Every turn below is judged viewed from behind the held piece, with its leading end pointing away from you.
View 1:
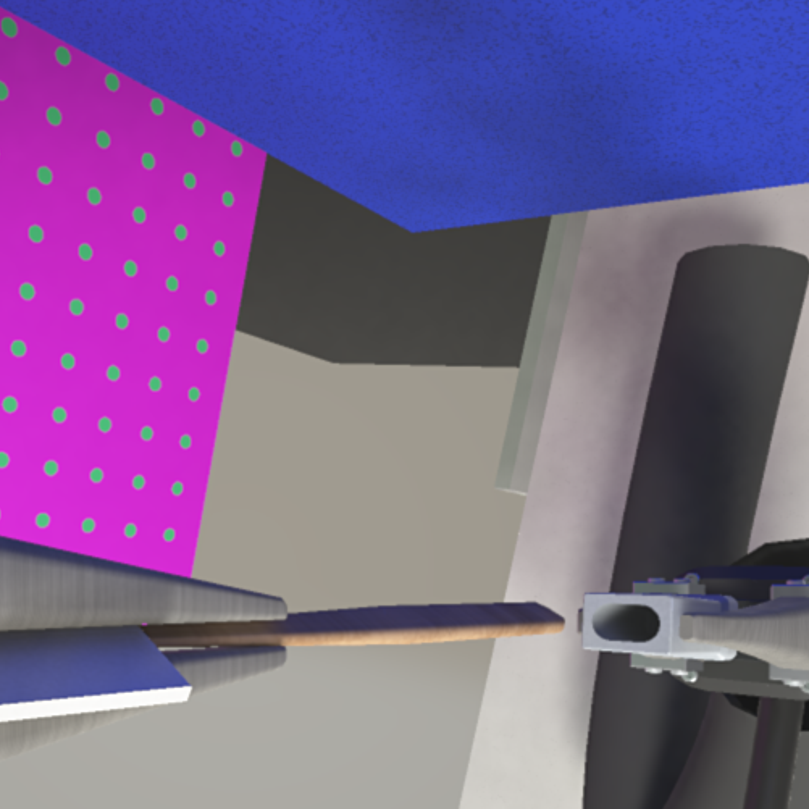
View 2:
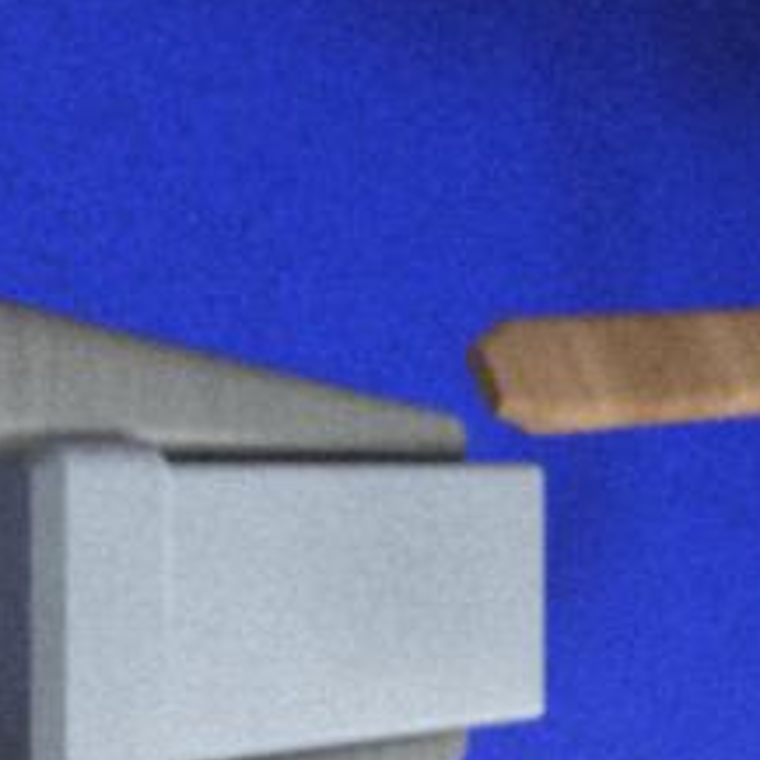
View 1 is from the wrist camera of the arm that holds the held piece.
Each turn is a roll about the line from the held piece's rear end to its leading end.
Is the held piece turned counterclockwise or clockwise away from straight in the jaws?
clockwise
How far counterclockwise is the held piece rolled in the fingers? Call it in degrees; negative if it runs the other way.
-29
